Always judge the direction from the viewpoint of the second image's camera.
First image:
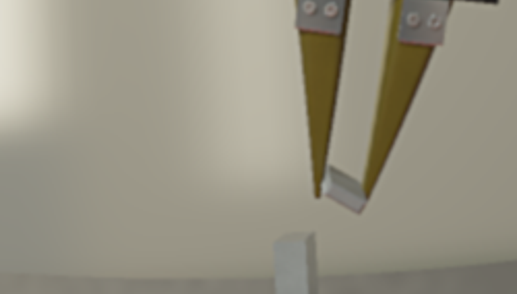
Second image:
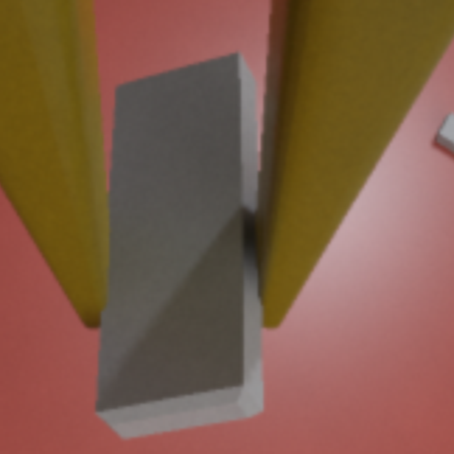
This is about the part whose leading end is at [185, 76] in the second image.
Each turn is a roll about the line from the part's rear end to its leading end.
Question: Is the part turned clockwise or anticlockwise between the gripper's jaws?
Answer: anticlockwise

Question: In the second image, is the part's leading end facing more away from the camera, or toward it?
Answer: away
